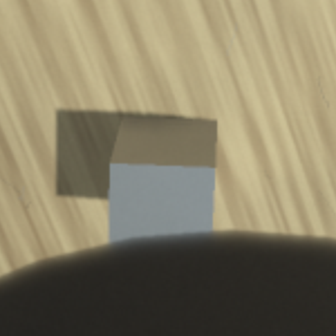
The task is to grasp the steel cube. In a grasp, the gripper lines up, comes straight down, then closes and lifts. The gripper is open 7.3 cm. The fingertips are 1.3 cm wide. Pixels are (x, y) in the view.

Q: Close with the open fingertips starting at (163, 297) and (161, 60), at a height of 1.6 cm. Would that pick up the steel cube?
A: Yes.
